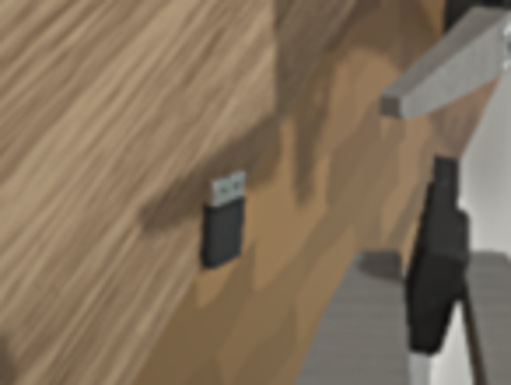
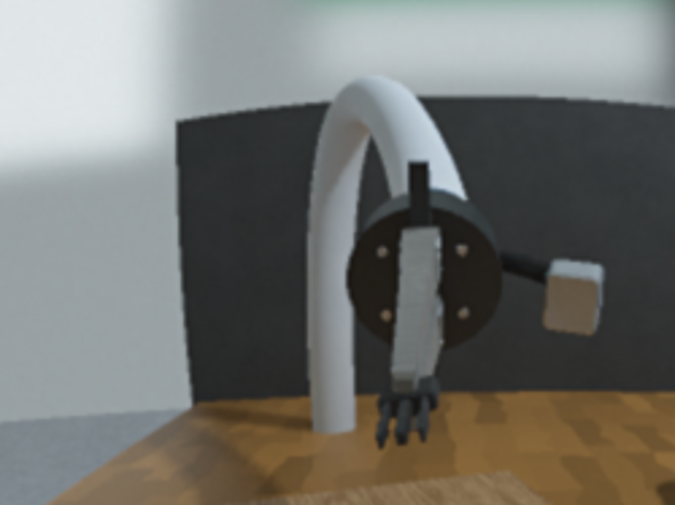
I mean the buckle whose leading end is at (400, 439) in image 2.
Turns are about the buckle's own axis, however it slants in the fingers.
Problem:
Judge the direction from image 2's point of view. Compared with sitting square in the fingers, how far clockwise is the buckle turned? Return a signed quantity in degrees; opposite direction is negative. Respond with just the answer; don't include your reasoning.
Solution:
-10

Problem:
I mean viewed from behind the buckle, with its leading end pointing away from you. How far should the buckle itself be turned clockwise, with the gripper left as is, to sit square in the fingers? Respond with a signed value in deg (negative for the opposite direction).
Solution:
-10

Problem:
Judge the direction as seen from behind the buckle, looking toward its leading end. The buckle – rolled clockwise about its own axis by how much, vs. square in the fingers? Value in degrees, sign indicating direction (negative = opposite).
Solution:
10

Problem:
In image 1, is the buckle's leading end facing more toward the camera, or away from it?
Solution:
Away

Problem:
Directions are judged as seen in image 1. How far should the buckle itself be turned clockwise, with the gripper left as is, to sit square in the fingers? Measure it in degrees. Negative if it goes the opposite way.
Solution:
-10
